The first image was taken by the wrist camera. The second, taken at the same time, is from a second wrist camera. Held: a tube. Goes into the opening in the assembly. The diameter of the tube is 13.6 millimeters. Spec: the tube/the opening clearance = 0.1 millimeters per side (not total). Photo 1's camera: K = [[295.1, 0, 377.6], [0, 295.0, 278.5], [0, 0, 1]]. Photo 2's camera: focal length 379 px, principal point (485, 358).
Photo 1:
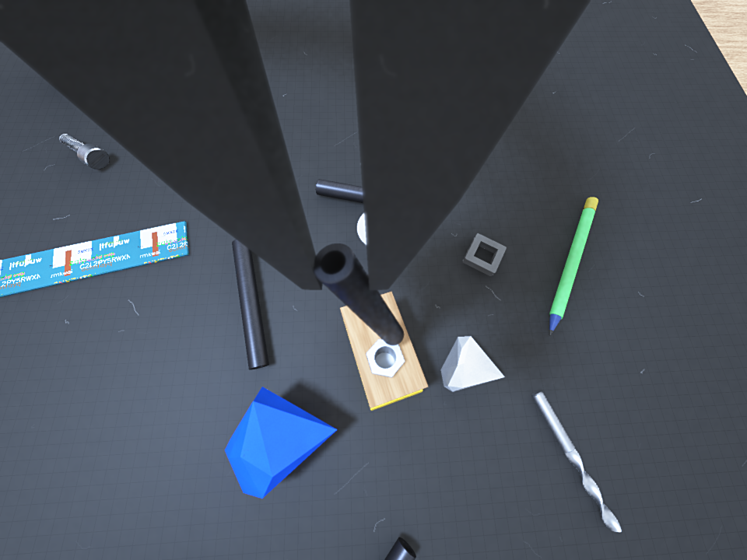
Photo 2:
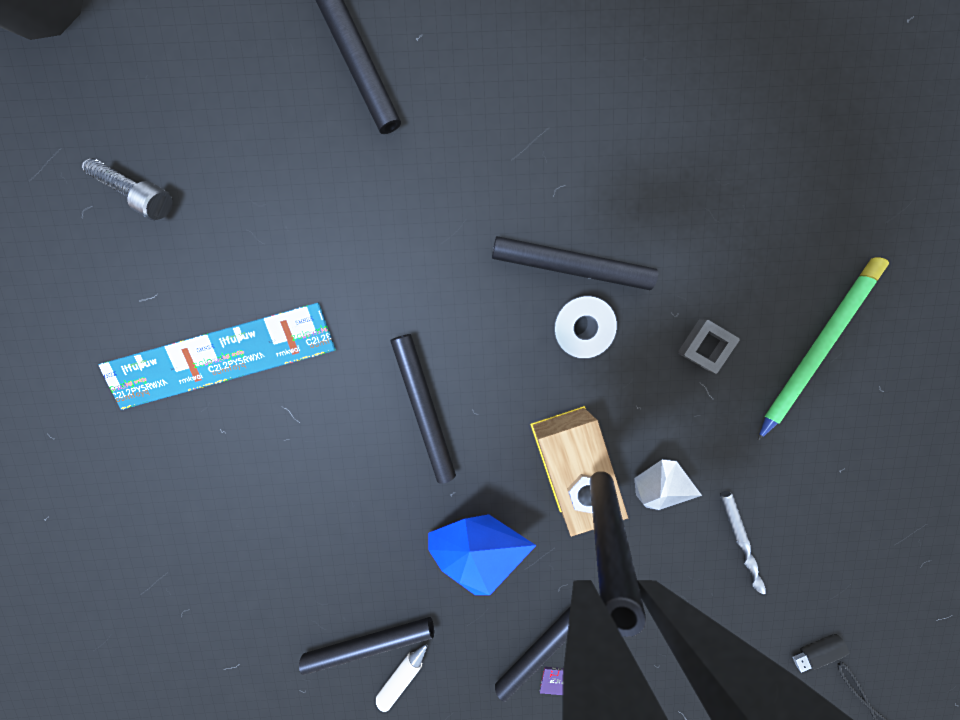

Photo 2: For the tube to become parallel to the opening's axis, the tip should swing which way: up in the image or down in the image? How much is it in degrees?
0°
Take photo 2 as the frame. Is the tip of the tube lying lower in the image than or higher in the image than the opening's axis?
higher
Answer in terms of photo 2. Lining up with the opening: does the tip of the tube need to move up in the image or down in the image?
down
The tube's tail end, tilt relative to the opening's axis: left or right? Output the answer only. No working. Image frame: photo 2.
left
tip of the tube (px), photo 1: (393, 334)
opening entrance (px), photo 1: (385, 357)
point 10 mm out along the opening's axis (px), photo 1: (385, 354)
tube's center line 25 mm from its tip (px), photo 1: (384, 324)
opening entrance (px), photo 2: (588, 495)
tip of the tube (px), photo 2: (601, 482)
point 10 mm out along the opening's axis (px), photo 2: (593, 503)
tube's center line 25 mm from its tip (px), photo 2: (605, 503)
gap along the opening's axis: 8.9 mm
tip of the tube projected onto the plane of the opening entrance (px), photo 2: (597, 476)
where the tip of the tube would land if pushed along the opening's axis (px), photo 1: (392, 337)
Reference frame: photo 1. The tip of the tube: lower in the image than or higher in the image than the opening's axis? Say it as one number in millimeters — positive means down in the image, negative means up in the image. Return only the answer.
-12.3
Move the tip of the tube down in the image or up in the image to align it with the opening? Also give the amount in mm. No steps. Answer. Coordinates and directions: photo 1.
12.3 mm down
